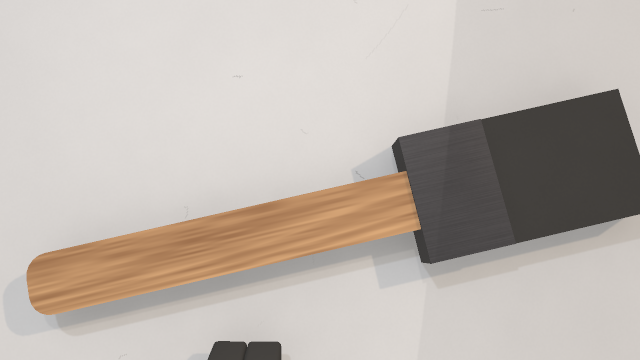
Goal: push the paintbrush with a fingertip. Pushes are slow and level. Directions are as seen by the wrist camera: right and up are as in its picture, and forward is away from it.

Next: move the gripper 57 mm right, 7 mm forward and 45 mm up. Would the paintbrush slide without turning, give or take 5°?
Yes

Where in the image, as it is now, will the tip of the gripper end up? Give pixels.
[434, 205]

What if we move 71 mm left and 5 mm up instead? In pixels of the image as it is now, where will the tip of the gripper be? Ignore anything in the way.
[10, 340]

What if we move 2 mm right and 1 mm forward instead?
[255, 354]

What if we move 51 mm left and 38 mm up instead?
[77, 229]
